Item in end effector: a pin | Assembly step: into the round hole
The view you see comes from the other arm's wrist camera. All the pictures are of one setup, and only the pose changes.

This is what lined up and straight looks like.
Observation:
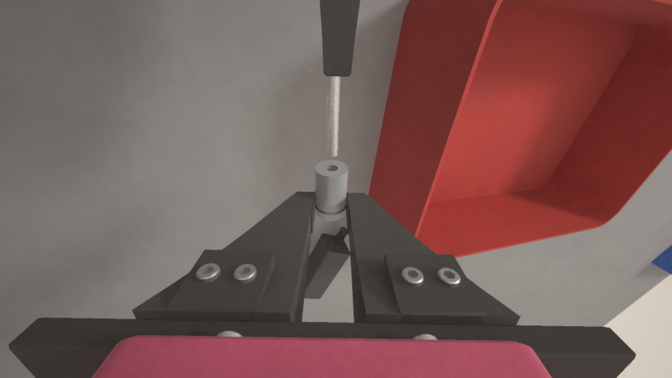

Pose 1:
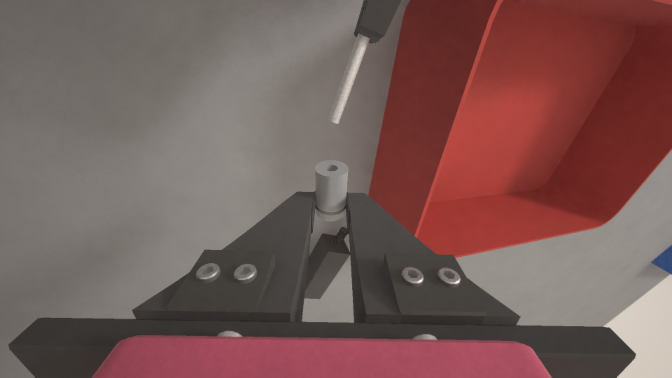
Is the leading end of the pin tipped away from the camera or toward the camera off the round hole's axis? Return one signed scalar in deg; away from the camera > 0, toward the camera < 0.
-10.4
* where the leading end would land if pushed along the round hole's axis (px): [332, 162]
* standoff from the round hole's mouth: 18 mm

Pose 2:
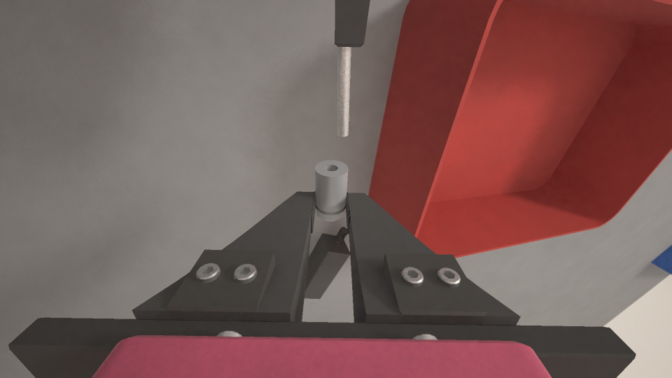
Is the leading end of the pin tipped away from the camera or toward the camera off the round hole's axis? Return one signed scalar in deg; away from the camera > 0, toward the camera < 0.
1.8
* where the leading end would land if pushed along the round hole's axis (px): [341, 166]
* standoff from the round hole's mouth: 14 mm

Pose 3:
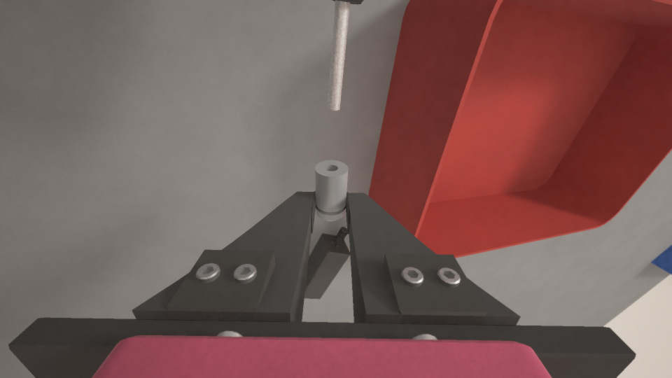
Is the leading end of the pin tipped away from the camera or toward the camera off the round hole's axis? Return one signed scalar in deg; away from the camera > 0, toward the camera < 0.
-1.8
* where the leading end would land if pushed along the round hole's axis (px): [332, 170]
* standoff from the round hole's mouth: 25 mm

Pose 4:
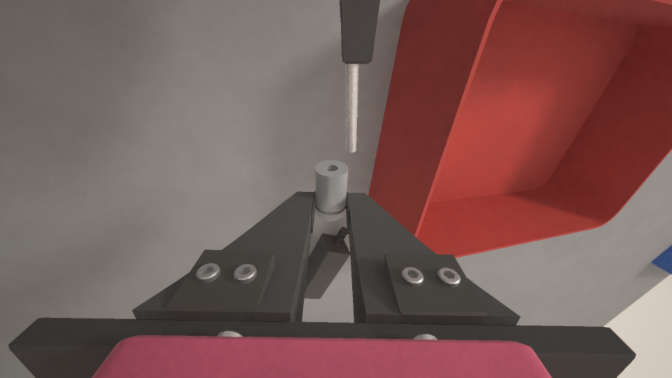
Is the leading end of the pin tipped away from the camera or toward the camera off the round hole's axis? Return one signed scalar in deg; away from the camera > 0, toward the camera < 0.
-2.6
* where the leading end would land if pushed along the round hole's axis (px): [349, 172]
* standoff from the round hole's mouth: 10 mm

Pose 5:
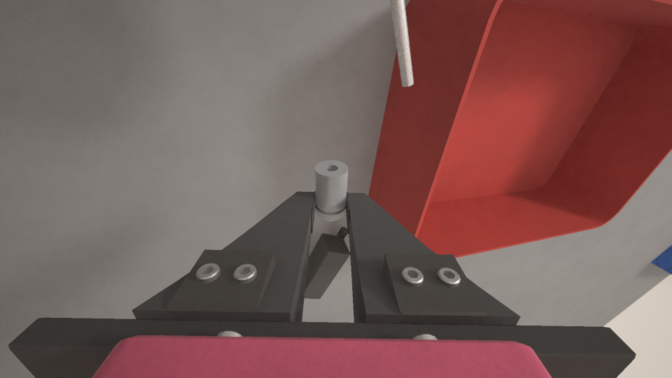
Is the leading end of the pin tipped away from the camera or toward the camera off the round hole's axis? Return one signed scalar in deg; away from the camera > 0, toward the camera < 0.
8.2
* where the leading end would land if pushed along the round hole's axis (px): [395, 157]
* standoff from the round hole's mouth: 31 mm

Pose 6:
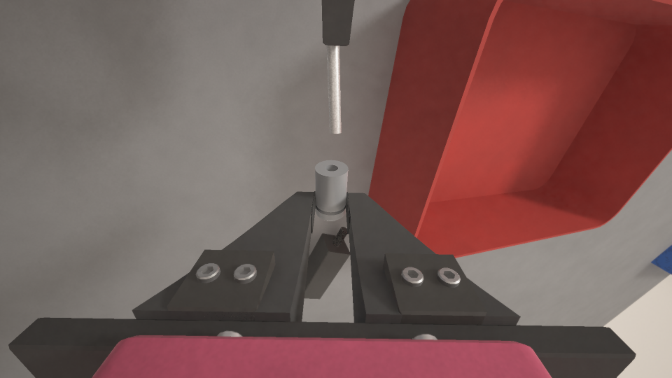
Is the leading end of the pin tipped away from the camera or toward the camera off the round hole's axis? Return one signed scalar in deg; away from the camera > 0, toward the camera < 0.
-14.9
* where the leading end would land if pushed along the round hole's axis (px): [334, 168]
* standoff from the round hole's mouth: 15 mm
